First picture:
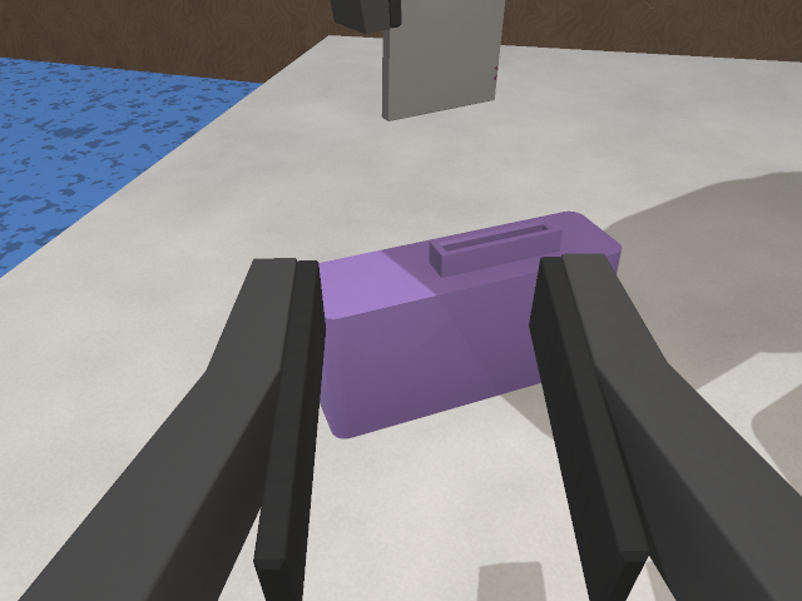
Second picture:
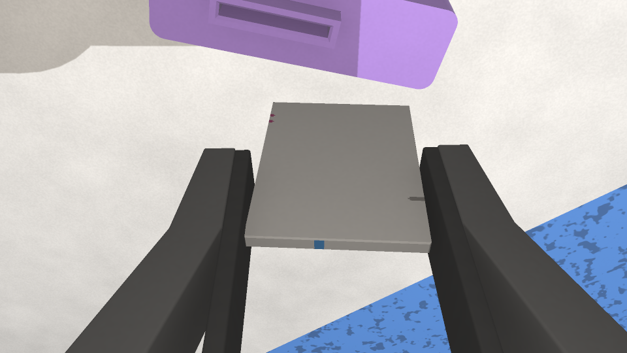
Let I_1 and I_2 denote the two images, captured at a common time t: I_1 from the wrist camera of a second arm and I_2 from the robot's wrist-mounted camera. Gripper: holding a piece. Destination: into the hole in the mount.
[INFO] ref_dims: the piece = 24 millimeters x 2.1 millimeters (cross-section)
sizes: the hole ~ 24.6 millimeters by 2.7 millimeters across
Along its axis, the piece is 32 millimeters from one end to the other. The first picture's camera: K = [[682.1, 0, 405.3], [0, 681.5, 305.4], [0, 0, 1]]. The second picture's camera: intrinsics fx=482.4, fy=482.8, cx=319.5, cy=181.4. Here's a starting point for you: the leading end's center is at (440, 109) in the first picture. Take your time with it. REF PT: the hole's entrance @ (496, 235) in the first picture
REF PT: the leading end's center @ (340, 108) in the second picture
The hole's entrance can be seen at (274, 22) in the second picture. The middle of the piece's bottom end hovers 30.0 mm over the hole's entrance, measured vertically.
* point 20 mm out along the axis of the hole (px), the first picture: (503, 147)

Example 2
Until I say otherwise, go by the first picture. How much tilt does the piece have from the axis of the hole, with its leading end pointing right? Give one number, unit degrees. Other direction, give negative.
-2
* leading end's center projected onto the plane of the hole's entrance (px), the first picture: (438, 249)
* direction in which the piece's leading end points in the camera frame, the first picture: [-0.03, 0.82, 0.57]
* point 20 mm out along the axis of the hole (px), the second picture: (266, 67)
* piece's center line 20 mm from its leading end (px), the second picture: (338, 183)
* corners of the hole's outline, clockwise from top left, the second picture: (218, 4), (330, 28), (327, 39), (217, 16)

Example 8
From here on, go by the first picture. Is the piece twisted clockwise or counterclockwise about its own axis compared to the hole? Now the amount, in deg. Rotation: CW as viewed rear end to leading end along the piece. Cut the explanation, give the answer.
12 degrees counterclockwise

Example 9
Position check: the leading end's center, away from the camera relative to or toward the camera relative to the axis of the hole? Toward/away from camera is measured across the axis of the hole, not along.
toward

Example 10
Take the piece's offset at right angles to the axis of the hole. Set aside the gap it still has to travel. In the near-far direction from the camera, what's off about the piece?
It's too near the camera.

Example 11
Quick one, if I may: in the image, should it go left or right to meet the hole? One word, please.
right

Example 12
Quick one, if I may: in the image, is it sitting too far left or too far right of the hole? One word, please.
left

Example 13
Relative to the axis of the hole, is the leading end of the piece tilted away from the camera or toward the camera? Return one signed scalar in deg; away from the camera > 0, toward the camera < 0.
-1
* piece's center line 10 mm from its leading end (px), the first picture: (443, 52)
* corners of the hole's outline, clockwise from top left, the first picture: (441, 243), (543, 222), (549, 227), (447, 249)
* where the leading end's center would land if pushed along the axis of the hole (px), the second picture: (337, 32)

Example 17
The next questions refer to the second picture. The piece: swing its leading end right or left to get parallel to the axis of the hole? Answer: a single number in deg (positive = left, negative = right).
3

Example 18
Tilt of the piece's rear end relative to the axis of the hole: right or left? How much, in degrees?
3 degrees left
